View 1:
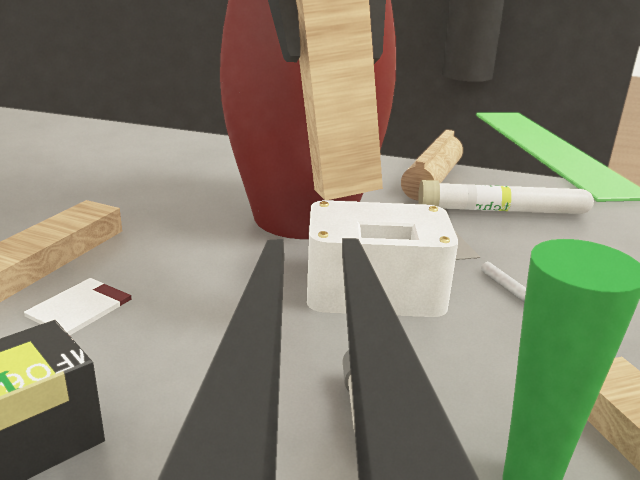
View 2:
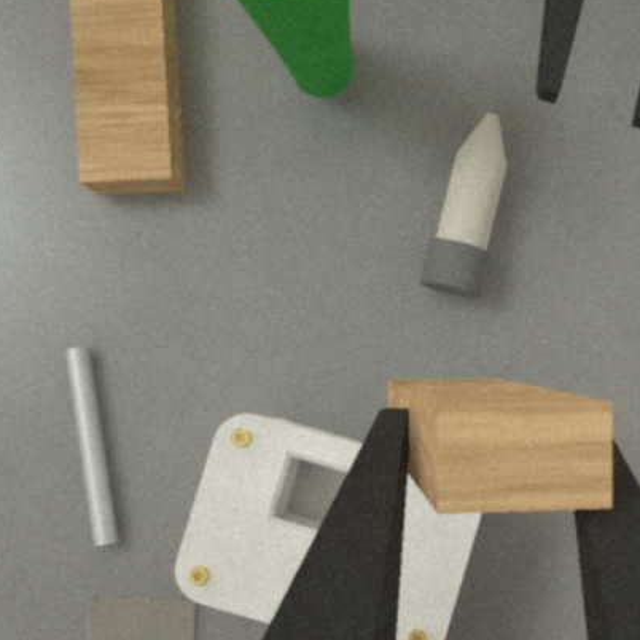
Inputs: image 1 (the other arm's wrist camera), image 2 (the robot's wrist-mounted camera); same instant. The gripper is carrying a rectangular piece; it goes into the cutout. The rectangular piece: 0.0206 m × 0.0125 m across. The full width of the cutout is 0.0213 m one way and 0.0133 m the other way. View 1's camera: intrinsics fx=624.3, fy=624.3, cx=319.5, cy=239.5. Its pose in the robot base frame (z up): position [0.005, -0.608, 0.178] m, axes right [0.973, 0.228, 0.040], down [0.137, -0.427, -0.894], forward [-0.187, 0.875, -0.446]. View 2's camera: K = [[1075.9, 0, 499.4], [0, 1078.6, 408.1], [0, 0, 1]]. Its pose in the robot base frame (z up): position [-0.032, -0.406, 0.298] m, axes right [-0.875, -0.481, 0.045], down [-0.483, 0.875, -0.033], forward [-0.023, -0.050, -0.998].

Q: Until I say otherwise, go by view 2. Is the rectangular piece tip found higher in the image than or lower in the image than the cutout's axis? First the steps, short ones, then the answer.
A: Leading end at (443, 413), cutout at (330, 501)
Gap along the axis ≈ 26.1 mm
Pushed straight in, it lands at (444, 416)
Its miss has a component of 84.3 px up in the image
Scale that way ≈ 4.79 px/mm
Offset = 84.3 / 4.79 = 17.6 mm
Final answer: higher

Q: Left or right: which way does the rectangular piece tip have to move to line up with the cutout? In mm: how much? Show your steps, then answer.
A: Leading end at (443, 413), cutout at (330, 501)
Gap along the axis ≈ 26.1 mm
Pushed straight in, it lands at (444, 416)
Its miss has a component of 113.8 px right
Scale that way ≈ 4.79 px/mm
Offset = 113.8 / 4.79 = 23.8 mm
Final answer: left, 23.8 mm

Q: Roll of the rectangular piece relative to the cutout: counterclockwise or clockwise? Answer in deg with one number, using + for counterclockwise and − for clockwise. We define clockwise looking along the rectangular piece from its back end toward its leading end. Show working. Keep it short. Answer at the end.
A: Across its leading end, its midline runs from (443, 379) to (444, 446)
Matched to the cutout, that would run from (453, 381) to (434, 445)
So it's rolled about 17° counterclockwise
Final answer: 17

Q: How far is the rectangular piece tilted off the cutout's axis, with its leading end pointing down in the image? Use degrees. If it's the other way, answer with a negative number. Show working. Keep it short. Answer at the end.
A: Leading end at (443, 413)
50 mm back along its center line: (487, 436)
If it were straight, that would be at (441, 403)
The difference has a component of 33.4 px down in the image
At about 7.15 px/mm, that's 33.4 / 7.15 = 4.7 mm
Its back end leans asin(4.7 / 50) = 5° that way, so its leading end points up in the image
Final answer: -5

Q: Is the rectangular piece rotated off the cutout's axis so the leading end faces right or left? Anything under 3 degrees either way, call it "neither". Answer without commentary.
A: left

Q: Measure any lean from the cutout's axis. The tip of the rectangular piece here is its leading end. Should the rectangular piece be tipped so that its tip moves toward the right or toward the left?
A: Its tip should move toward the right.
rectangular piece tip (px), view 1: (348, 189)
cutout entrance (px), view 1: (387, 230)
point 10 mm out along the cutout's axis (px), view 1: (389, 207)
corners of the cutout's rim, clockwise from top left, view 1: (360, 222), (412, 224), (416, 238), (361, 236)
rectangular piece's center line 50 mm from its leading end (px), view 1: (333, 38)
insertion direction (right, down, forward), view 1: [-0.04, 0.89, 0.45]
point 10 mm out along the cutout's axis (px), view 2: (325, 503)
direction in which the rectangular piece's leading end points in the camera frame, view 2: [-0.17, -0.06, 0.98]
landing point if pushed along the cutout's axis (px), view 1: (343, 256)

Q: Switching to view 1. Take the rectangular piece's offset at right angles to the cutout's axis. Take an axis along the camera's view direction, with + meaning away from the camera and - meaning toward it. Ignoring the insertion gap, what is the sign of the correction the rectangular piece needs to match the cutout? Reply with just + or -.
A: +
